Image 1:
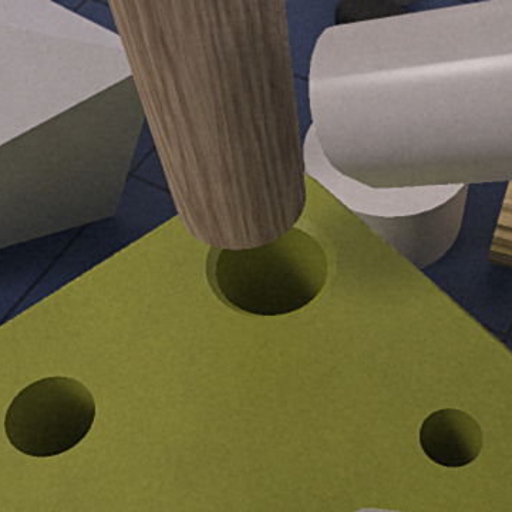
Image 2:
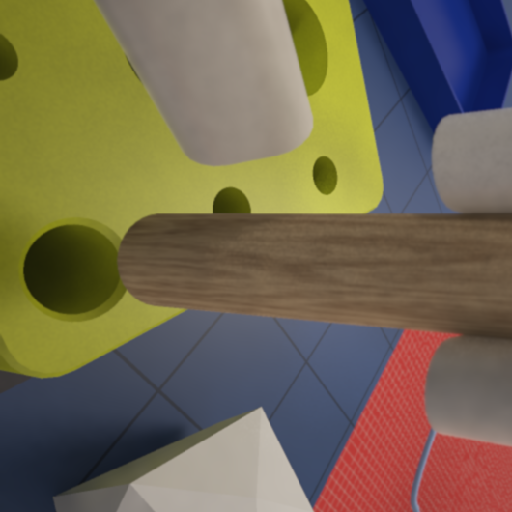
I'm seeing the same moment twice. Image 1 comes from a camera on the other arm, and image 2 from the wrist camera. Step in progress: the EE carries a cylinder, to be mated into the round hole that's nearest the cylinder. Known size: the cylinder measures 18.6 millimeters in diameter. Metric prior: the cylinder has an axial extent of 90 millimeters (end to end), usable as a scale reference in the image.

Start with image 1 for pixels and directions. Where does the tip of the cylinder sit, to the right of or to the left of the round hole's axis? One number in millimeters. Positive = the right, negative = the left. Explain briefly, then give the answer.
Tip at (241, 197), round hole at (271, 263)
Gap along the axis ≈ 20.9 mm
Pushed straight in, it lands at (255, 280)
Its miss has a component of 18.2 px to the left
Scale that way ≈ 6.0 px/mm
Offset = 18.2 / 6.0 = 3.0 mm
Answer: -3.0
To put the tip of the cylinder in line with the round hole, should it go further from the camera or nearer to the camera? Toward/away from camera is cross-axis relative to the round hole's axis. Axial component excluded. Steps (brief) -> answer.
Image 1: tip at (241, 197), round hole at (271, 263)
Image 2: tip at (163, 260), round hole at (80, 269)
Let g be the gap along the axis, d the offset away from image 1's camera, and s the offset to the right in image 1
s ≈ -3.0 mm
In image 1 it looks 9.8 mm out along the axis: 0.59 g + 0.81 d + 0.02 s = 9.8
In image 2 it looks -2.8 mm across the axis (down is positive): 0.99 d - 0.11 s = -2.8
Solving: g = 21.1 mm, d = -3.2 mm
Answer: further
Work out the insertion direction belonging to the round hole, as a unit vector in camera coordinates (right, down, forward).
[-0.01, 0.51, 0.86]
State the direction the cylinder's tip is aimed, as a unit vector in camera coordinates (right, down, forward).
[0.02, 0.50, 0.86]
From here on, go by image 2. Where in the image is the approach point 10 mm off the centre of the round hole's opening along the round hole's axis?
(110, 271)
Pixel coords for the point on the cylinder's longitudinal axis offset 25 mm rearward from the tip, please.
(259, 264)
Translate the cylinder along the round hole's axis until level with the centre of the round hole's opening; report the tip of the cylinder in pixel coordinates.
(97, 257)
